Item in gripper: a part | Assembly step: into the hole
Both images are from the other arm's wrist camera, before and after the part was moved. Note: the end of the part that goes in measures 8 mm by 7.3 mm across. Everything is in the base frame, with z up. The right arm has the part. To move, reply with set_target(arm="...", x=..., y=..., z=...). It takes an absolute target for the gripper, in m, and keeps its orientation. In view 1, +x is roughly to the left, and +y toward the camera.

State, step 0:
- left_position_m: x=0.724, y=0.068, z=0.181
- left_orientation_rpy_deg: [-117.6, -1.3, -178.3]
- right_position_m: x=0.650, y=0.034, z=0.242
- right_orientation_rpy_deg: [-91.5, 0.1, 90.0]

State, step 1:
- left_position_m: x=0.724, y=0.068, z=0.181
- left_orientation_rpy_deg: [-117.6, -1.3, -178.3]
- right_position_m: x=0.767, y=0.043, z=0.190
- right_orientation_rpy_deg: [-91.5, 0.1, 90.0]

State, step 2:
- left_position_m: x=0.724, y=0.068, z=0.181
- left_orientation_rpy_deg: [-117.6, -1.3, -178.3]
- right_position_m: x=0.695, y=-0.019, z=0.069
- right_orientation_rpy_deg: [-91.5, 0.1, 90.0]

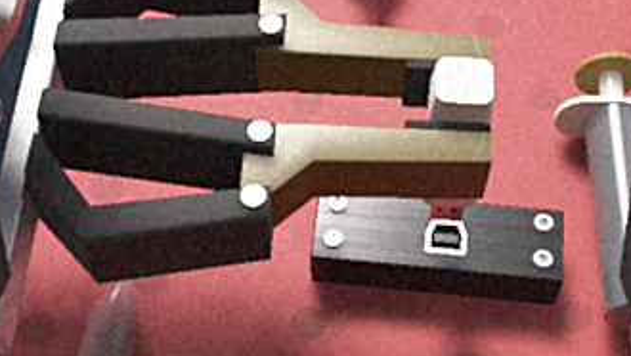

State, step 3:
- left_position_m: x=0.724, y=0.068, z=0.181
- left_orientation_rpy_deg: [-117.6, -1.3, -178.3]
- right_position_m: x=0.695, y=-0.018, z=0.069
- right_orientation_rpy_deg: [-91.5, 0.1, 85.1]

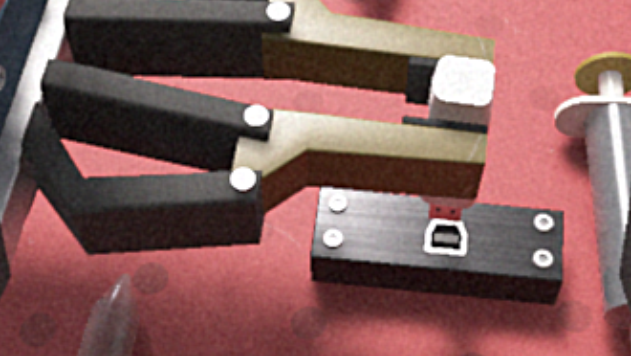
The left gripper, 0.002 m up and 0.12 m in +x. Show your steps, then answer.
Now at x=0.724, y=0.068, z=0.181
Move by x=0.120, y=0.000, z=0.002
x: 0.724 + 0.120 = 0.844
y: 0.068 + 0.000 = 0.068
z: 0.181 + 0.002 = 0.183
=> set_target(arm="left", x=0.844, y=0.068, z=0.183)

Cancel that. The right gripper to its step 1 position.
set_target(arm="right", x=0.767, y=0.043, z=0.190)
